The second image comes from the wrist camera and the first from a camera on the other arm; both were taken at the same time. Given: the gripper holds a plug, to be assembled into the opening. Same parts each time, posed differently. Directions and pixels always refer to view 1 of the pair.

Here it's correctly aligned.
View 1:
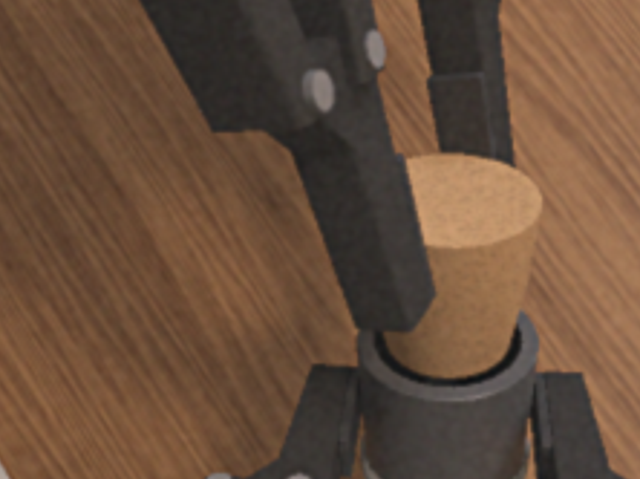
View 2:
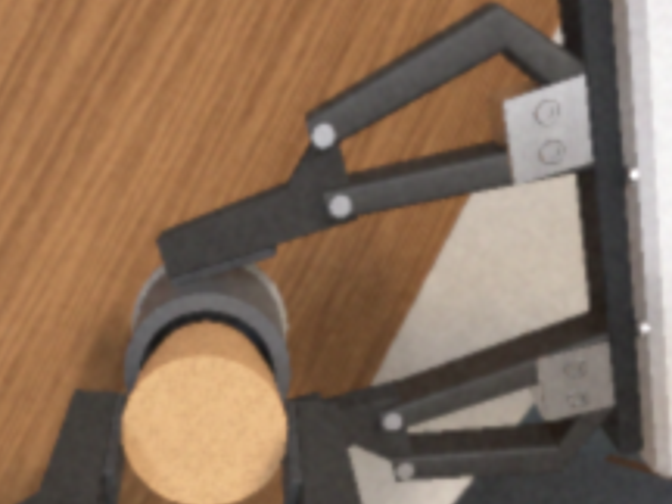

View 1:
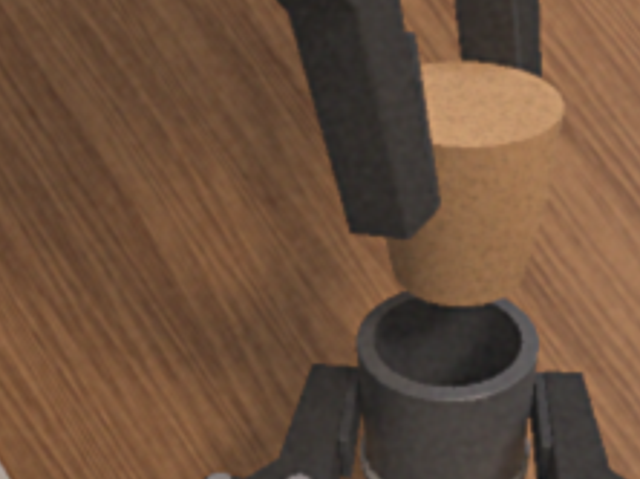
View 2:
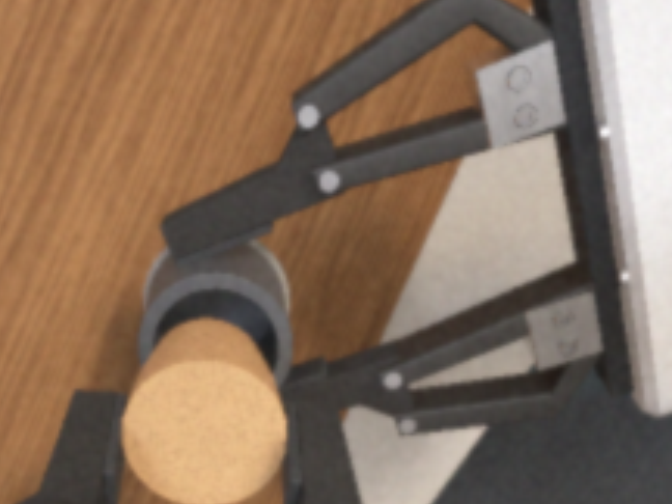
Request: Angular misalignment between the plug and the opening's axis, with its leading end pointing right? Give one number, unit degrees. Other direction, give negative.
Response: 0
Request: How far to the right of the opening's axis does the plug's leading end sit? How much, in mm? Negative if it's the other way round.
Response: +1.9
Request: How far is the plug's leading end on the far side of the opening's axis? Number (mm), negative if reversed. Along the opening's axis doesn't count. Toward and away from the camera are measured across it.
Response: +1.3
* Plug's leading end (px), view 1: (458, 266)
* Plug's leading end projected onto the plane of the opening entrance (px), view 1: (456, 333)

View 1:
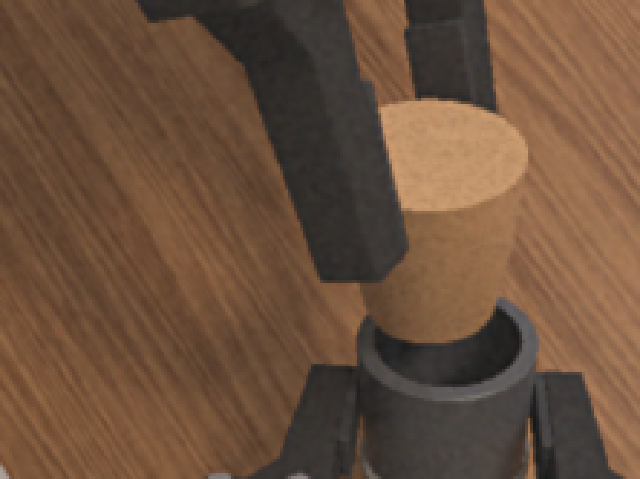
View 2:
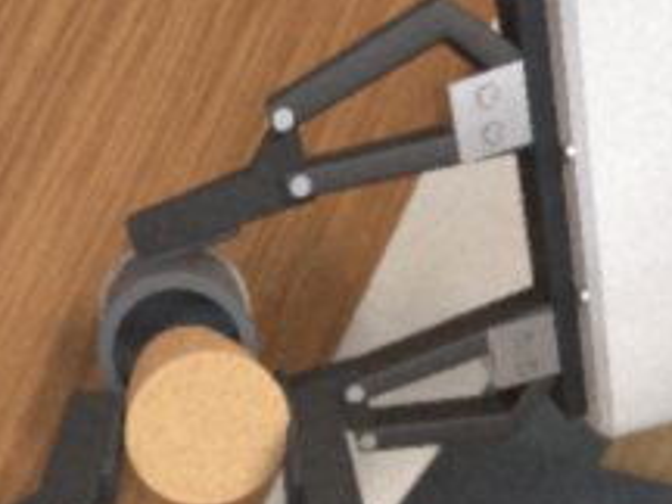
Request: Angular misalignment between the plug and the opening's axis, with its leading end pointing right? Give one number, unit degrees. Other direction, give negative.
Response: 0
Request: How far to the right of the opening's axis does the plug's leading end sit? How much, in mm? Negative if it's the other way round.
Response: -3.9
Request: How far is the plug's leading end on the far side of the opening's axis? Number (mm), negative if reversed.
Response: -1.2
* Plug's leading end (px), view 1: (430, 298)
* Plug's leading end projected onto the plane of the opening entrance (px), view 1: (430, 340)

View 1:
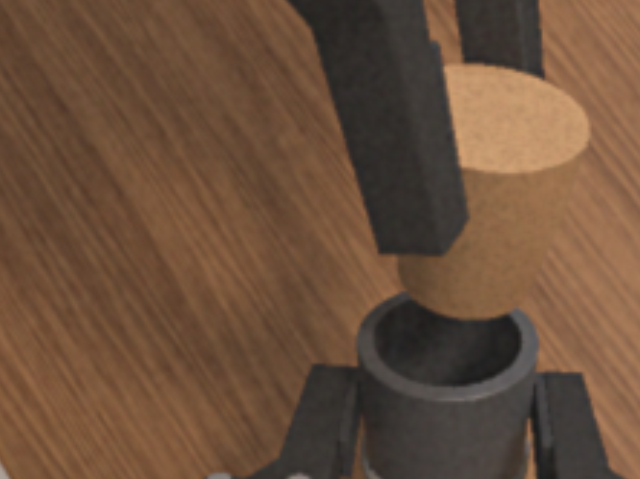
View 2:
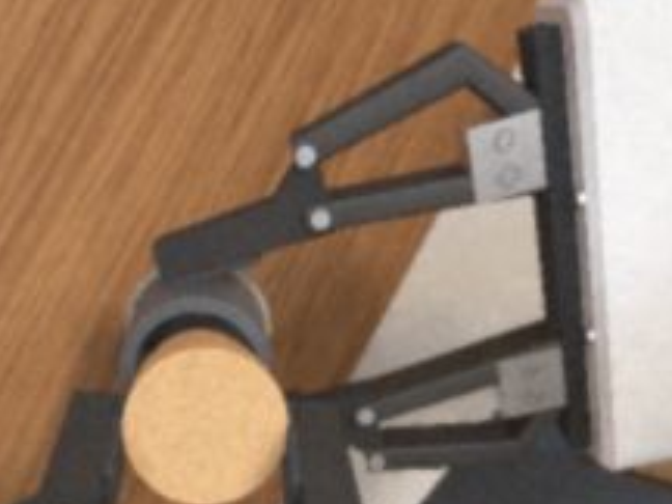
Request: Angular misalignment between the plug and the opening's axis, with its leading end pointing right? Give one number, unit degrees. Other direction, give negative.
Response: -5
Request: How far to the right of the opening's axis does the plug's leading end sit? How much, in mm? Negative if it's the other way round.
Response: +3.3
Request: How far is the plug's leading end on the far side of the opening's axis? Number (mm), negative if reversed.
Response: -1.9
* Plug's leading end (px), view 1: (465, 273)
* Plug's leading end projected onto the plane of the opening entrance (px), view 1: (462, 343)

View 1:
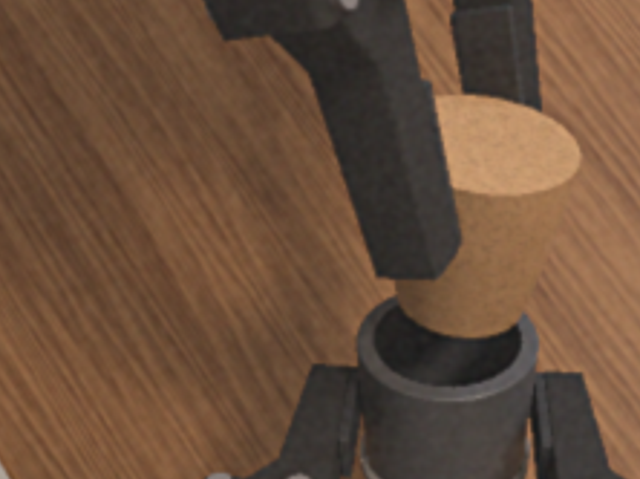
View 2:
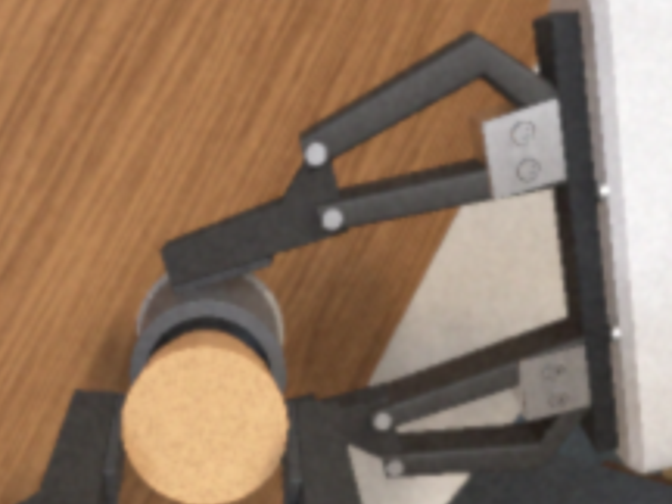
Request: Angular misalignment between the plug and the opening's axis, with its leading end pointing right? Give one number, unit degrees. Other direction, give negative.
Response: -5
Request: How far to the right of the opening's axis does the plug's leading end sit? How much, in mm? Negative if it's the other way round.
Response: +2.5
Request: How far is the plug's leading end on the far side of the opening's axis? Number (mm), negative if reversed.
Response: -0.8
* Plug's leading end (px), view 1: (460, 294)
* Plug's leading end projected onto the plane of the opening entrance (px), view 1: (459, 339)

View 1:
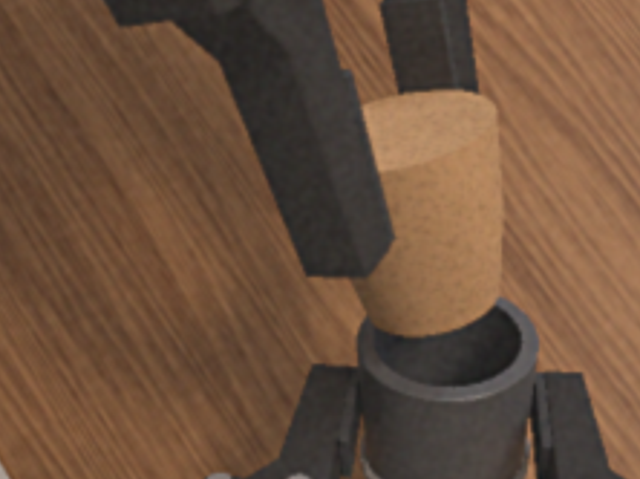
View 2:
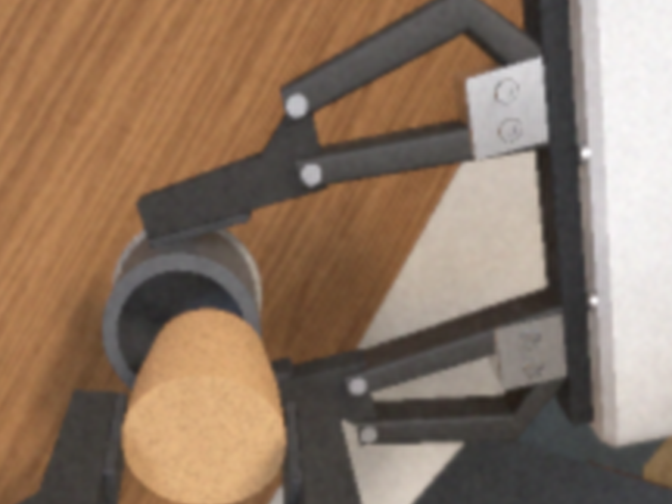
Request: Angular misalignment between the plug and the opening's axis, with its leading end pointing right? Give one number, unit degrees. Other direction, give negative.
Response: +11
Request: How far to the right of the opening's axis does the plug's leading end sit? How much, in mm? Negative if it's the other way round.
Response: -3.3
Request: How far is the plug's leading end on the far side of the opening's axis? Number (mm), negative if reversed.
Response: -6.5
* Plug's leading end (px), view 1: (432, 296)
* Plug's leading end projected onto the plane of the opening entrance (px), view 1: (432, 355)
